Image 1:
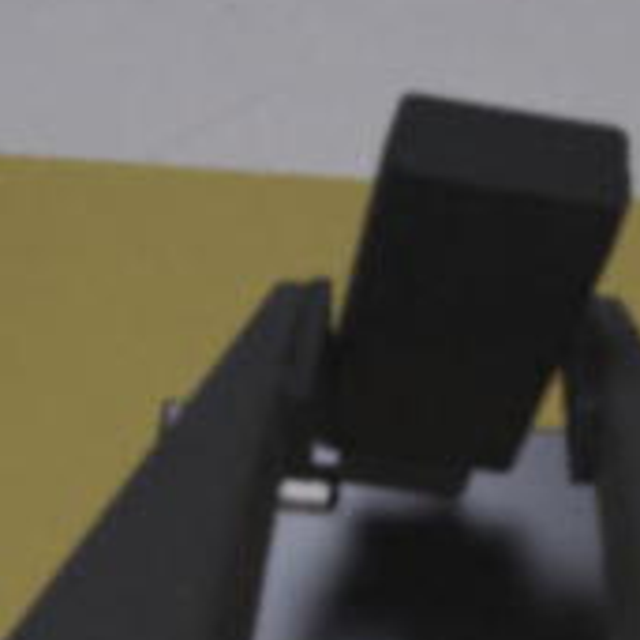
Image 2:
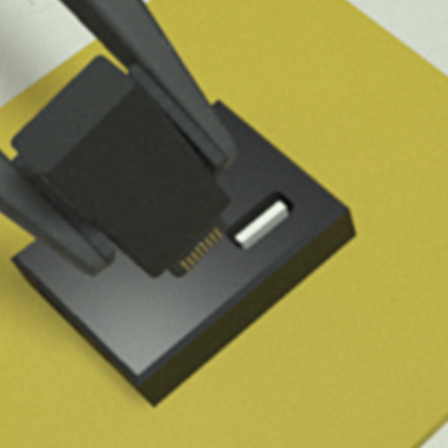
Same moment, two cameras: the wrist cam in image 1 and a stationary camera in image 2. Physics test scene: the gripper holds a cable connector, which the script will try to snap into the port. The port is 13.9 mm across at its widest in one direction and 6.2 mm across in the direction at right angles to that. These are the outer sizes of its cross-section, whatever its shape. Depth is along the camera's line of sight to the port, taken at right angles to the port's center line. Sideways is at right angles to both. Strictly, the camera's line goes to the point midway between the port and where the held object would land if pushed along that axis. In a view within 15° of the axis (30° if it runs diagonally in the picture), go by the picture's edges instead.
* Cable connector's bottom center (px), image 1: [401, 467]
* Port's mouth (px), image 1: [275, 485]
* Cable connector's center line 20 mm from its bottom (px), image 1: [440, 359]
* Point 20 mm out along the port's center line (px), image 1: [262, 386]
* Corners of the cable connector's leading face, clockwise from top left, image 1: [337, 434], [467, 451], [465, 502], [333, 484]
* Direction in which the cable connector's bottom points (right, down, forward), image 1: [-0.19, 0.62, 0.76]
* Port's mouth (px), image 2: [259, 219]
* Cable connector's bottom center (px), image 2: [195, 245]
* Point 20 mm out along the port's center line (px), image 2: [235, 157]
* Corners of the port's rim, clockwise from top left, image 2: [221, 233], [276, 188], [298, 206], [242, 252]
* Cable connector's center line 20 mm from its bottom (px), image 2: [152, 198]
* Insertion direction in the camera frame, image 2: [0.02, 0.47, 0.88]
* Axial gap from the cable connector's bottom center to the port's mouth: 6.4 mm
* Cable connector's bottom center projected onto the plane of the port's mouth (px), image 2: [204, 263]
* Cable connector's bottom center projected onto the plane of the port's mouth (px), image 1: [401, 497]
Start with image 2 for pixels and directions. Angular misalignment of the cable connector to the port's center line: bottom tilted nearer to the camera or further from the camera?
Further
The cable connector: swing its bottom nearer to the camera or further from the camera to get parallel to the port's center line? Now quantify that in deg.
6.2° nearer
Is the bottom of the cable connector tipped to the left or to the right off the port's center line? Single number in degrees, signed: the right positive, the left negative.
8.4
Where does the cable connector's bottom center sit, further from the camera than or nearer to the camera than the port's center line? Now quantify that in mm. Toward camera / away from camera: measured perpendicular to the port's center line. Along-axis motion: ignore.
4.5 mm nearer
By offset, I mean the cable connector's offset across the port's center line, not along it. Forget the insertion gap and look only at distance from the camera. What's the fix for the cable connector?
Move it away from the camera.
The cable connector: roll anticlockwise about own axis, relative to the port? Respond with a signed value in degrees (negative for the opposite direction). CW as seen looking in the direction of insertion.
1.9
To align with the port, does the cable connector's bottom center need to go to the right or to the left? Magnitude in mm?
12.6 mm right
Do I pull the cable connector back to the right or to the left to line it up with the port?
right
